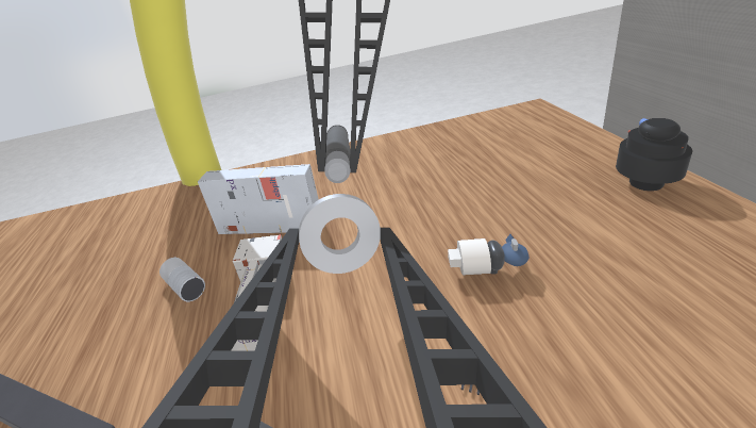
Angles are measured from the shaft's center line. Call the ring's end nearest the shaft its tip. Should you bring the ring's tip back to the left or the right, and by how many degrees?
The right, 9°

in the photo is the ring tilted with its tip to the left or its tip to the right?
left

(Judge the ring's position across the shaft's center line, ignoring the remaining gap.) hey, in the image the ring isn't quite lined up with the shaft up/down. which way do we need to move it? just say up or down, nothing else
up

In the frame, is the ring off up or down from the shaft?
down

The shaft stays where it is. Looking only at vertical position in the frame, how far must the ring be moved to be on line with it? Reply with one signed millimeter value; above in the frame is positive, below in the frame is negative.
+8.1 mm
